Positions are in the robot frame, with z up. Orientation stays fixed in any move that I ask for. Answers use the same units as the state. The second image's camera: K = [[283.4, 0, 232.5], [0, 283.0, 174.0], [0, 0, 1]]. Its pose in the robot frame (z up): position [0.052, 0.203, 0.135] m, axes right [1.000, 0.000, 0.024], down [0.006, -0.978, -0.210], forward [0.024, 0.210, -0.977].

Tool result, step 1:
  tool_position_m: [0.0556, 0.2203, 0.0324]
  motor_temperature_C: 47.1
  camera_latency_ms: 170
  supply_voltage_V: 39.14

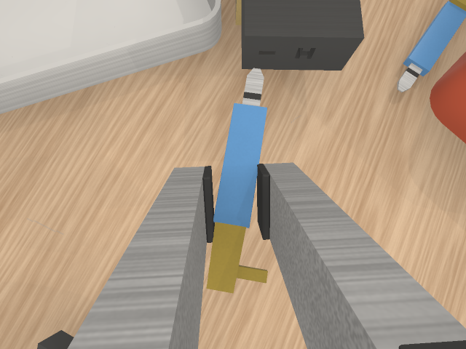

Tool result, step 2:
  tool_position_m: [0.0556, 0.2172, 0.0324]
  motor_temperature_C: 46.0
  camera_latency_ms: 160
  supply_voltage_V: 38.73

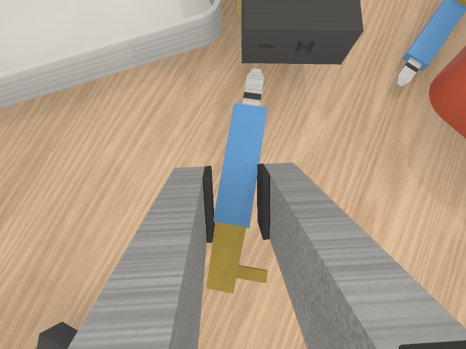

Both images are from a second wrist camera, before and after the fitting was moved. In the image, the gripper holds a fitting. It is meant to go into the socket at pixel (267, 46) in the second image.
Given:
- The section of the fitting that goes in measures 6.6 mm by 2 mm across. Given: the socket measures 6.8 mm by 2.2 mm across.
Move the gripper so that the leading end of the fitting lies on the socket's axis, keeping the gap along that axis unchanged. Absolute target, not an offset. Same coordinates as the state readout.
[0.0604, 0.2172, 0.0287]
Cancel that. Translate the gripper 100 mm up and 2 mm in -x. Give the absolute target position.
[0.0536, 0.2172, 0.1324]
